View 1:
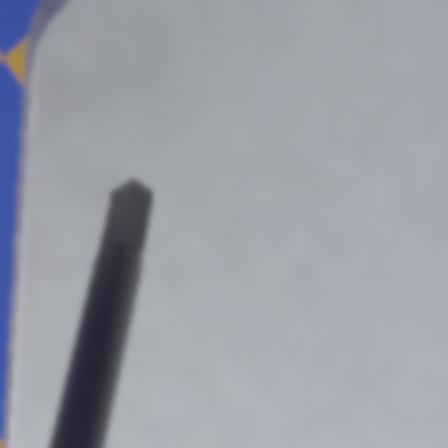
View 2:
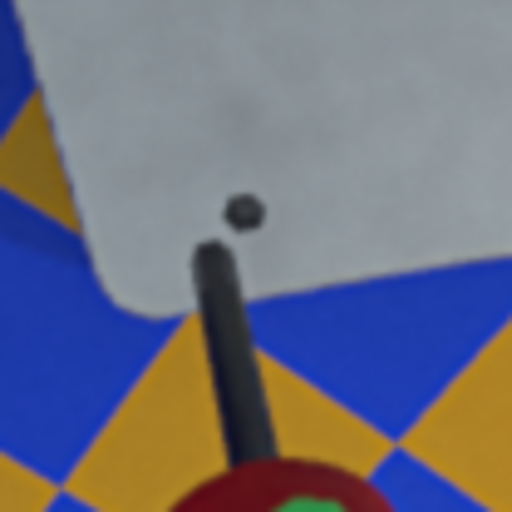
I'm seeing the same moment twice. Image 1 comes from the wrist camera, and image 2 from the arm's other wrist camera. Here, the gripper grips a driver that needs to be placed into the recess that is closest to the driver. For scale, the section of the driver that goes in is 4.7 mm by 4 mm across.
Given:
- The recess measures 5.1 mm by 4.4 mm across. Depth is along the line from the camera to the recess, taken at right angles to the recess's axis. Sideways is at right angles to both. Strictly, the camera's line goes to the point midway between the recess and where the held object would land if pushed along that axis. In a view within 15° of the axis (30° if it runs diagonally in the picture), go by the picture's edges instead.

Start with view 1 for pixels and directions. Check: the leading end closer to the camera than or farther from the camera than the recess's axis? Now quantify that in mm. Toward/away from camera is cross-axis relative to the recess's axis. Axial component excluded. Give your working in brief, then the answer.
View 1: leading end at (131, 208), recess at (130, 205)
View 2: leading end at (211, 256), recess at (244, 212)
Let g be the gap along the axis, d the offset away from view 1's camera, and s the offset to the right in view 1
s ≈ -0.1 mm
In view 1 it looks 0.3 mm out along the axis: 0.35 g + 0.94 d = 0.3
In view 2 it looks 5.4 mm out along the axis: 0.31 g - 0.76 d - 0.58 s = 5.4
Solving: g = 9.4 mm, d = -3.2 mm
=> 3.2 mm closer
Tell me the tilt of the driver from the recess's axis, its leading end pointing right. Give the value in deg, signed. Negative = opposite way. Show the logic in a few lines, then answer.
Leading end at (131, 208)
30 mm back along its center line: (88, 398)
If it were straight, that would be at (167, 345)
The difference has a component of 91.7 px left
At about 12.33 px/mm, that's 91.7 / 12.33 = 7.4 mm
Its tail end leans asin(7.4 / 30) = 14° that way, so its leading end points right
=> +14
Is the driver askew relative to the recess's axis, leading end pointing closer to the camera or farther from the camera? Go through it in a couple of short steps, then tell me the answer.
Leading end at (131, 208)
30 mm back along its center line: (88, 398)
If it were straight, that would be at (167, 345)
The difference has a component of 24.2 px farther from the camera
At about 11.56 px/mm, that's 24.2 / 11.56 = 2.1 mm
Its tail end leans asin(2.1 / 30) = 4° that way, so its leading end points closer to the camera
=> closer
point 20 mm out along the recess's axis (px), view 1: (152, 286)
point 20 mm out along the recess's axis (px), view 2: (225, 271)
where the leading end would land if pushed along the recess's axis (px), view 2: (221, 229)
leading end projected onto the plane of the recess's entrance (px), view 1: (121, 172)
